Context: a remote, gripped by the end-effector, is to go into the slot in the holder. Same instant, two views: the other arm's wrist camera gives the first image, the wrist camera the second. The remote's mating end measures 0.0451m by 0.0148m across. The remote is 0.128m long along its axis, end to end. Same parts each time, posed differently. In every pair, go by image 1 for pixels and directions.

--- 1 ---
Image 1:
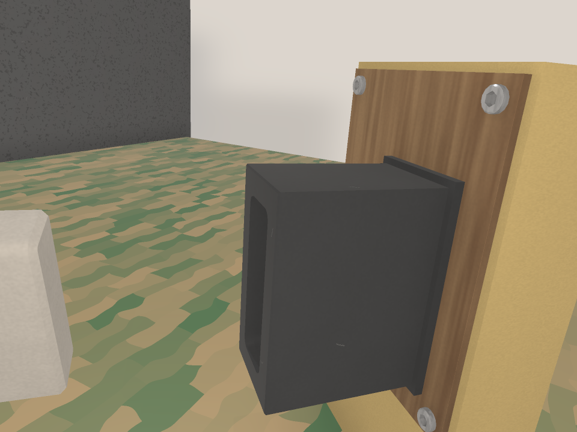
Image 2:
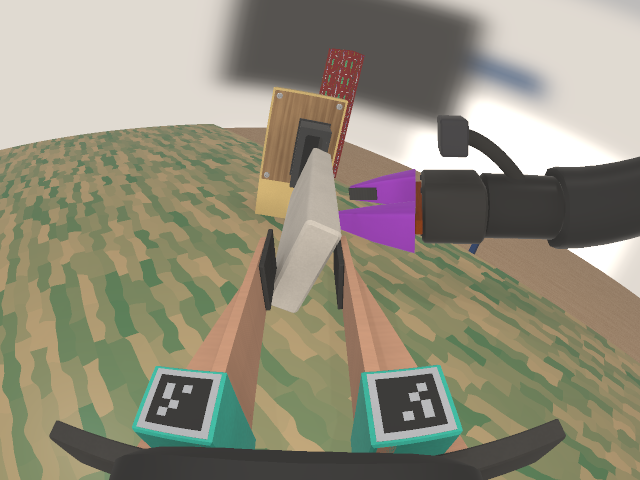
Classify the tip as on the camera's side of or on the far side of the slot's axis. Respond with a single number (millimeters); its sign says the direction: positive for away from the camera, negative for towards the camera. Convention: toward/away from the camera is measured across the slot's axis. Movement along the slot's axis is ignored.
0
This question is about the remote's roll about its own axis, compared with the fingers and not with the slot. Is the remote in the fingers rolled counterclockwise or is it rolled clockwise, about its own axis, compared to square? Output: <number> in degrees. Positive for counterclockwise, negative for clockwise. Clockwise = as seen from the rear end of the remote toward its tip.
-26.4
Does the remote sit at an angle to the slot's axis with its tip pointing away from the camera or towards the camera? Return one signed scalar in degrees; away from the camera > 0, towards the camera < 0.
-2.1
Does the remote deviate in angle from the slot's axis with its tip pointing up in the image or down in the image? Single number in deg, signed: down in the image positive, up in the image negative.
1.2
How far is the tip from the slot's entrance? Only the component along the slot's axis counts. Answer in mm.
46 mm

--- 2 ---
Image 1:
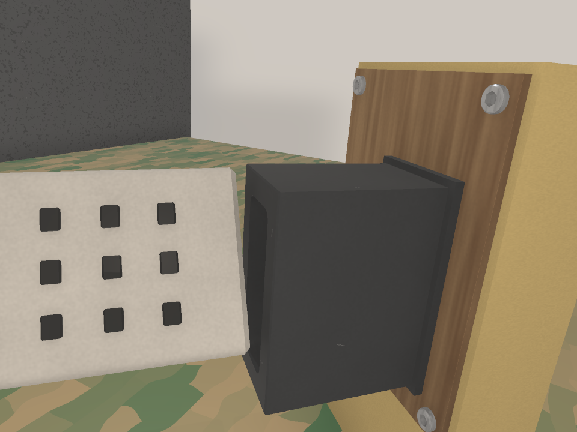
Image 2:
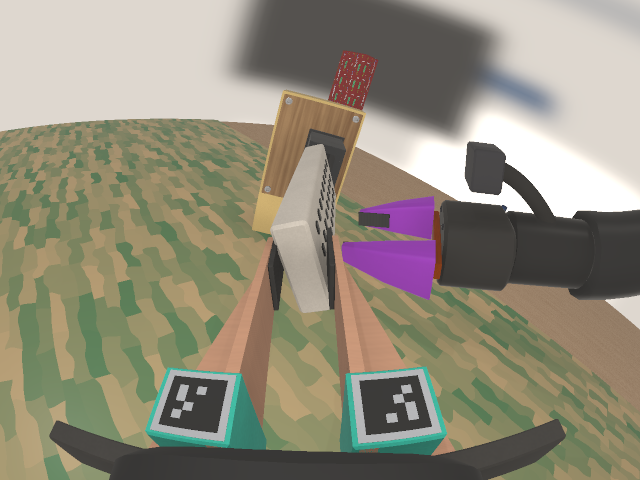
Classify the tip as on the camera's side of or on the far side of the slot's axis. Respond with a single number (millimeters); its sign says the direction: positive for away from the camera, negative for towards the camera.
-4
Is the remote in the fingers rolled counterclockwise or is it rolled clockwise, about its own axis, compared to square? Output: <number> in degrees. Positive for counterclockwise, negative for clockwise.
12.7
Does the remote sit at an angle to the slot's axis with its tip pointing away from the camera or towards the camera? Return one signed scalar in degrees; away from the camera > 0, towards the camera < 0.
-3.7
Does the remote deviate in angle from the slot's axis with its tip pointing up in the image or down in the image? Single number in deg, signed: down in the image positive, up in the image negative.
-0.1
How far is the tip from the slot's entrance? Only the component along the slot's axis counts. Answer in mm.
5 mm
